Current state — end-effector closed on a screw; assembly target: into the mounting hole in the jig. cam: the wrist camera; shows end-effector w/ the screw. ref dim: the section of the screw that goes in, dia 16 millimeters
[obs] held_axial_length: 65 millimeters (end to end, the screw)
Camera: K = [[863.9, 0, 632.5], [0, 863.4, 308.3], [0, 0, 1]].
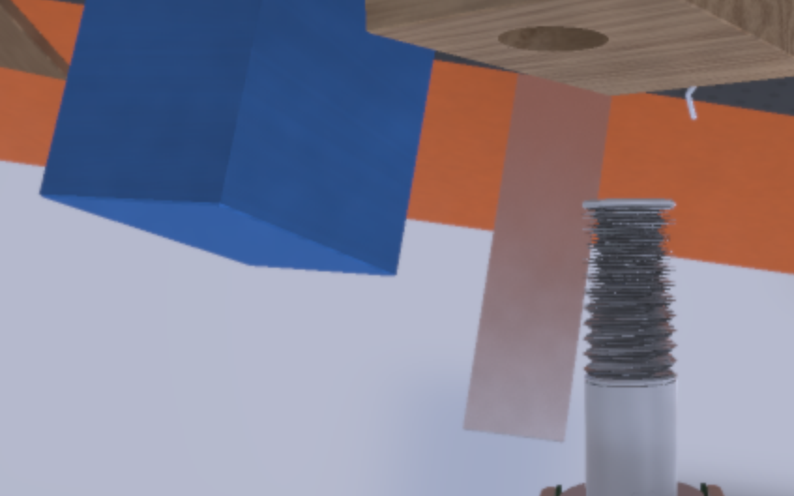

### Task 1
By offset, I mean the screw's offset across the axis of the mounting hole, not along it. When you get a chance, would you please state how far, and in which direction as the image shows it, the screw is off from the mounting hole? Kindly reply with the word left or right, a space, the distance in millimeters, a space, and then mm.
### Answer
right 11.7 mm

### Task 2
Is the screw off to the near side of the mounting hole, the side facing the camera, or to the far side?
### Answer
far
